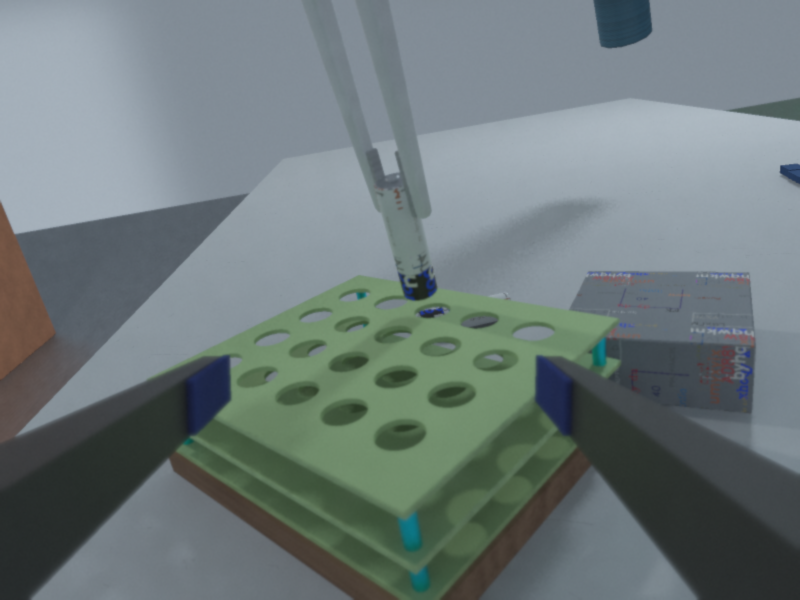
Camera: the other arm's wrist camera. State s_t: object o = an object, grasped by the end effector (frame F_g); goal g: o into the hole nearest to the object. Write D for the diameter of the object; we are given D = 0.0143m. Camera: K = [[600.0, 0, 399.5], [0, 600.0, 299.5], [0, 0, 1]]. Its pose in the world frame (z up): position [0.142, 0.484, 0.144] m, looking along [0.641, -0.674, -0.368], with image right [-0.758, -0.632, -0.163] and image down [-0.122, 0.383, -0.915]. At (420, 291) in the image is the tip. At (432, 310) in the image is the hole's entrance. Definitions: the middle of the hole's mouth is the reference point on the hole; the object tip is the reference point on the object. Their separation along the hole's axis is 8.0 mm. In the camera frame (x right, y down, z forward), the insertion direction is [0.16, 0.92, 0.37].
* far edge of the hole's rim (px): (431, 303)
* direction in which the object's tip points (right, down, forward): [0.22, 0.80, 0.56]
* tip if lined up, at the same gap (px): (429, 292)
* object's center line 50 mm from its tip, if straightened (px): (400, 170)
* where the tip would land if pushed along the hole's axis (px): (423, 309)

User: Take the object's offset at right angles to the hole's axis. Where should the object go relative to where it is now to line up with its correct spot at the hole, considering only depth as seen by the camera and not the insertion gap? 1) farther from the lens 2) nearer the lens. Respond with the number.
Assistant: 2

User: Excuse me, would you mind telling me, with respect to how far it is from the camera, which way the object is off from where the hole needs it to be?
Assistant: Too far from the camera

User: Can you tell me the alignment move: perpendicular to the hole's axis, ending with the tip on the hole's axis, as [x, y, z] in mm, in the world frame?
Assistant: [-4.6, 0.0, 0.0]

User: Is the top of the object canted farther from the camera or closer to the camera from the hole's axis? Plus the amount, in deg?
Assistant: closer, 13 degrees

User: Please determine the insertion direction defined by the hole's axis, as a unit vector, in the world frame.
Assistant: [0.00, 0.00, -1.00]

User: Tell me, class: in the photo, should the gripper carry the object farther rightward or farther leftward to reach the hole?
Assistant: It should carry it farther rightward.

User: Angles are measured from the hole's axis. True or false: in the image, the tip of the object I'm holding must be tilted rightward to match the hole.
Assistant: False

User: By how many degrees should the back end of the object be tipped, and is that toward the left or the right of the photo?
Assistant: 4°, toward the right.

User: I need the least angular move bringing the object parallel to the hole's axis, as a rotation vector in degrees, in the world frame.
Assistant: [12, 5, 0]
